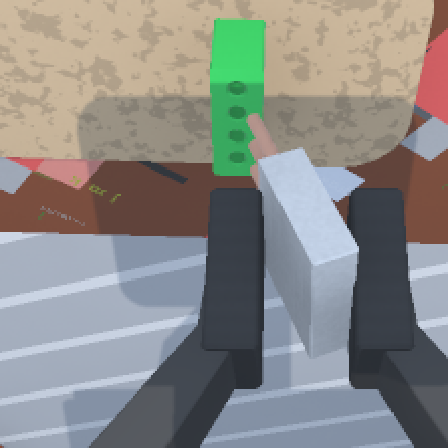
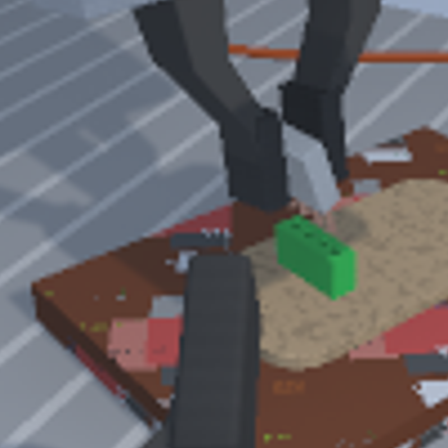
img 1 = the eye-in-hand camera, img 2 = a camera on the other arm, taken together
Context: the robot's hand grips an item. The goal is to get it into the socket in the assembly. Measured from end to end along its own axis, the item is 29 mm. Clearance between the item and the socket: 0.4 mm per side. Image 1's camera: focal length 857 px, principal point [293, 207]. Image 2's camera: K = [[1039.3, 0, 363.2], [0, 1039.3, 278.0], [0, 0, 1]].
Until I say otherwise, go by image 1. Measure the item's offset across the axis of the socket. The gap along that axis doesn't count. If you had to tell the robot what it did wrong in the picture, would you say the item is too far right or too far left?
I'd say it's too far right.
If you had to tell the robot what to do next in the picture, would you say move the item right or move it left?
I'd say move it left.
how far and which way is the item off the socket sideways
3.0 mm right
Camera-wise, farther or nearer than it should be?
Nearer
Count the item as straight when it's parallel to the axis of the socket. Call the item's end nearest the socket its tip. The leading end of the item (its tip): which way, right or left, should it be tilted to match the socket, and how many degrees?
Right, 21°
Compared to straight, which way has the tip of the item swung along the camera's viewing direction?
Away from the camera
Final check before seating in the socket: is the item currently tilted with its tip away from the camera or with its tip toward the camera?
It is tilted with its tip 3° away from the camera.
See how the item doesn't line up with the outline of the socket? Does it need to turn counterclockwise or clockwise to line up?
clockwise
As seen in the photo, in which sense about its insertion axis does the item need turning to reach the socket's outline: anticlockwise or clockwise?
clockwise
